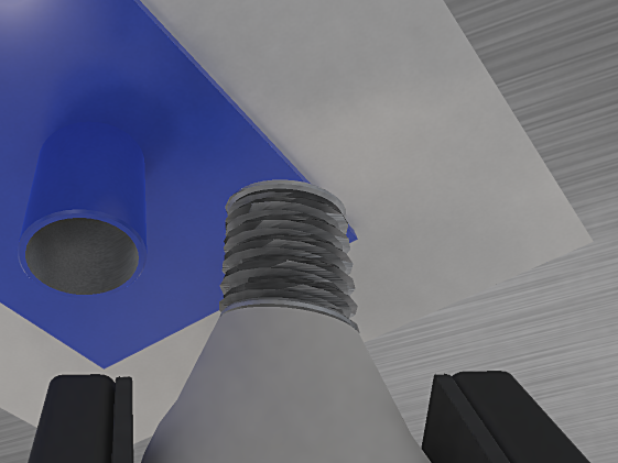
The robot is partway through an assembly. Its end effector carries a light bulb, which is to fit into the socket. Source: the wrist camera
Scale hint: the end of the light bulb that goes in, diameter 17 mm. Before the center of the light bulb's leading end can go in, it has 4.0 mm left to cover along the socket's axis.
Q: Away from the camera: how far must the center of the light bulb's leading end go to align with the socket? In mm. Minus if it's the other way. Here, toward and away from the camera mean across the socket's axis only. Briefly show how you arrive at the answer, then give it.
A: Leading end at (284, 208), socket at (82, 258)
Gap along the axis ≈ 4.0 mm
Pushed straight in, it lands at (278, 189)
Its miss has a component of 54.9 px towards the camera
Scale that way ≈ 4.54 px/mm
Offset = 54.9 / 4.54 = 12.1 mm
Answer: 12.1
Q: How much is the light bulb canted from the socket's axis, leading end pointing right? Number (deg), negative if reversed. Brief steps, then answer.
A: Leading end at (284, 208)
20 mm back along its center line: (286, 359)
If it were straight, that would be at (327, 339)
The difference has a component of 34.7 px left
At about 8.78 px/mm, that's 34.7 / 8.78 = 4.0 mm
Its back end leans asin(4.0 / 20) = 12° that way, so its leading end points right
Answer: 12
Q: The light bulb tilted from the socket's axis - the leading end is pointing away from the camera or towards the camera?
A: Towards
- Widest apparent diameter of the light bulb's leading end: 112 px
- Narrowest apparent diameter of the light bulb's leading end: 54 px
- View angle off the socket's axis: 50°
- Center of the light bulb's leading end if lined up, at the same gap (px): (80, 279)
